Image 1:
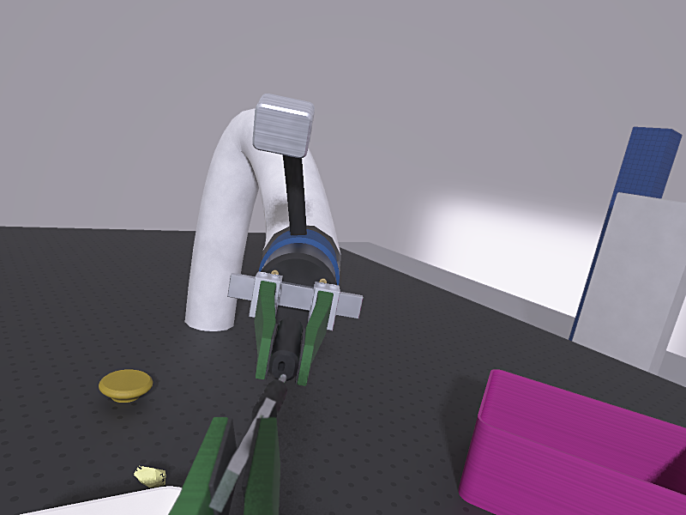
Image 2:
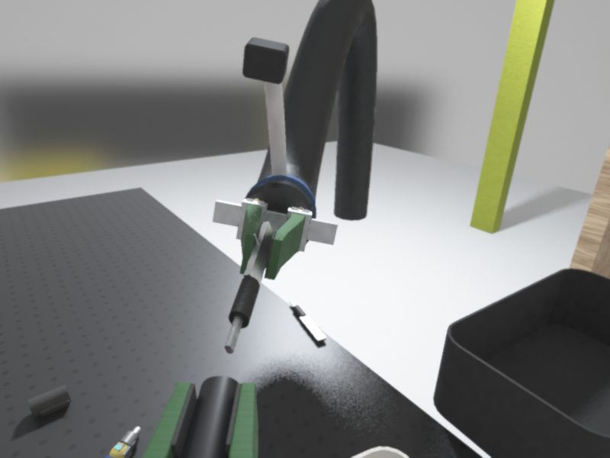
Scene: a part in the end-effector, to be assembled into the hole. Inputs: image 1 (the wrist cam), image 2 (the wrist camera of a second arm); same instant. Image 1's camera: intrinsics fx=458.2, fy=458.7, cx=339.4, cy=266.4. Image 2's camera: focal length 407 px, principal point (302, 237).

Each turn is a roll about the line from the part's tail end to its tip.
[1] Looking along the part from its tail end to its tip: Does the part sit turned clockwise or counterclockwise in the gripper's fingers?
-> Clockwise

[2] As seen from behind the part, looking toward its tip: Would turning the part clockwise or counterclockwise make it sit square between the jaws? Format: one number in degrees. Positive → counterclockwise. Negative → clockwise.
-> +25.4

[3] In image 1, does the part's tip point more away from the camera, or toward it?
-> Away
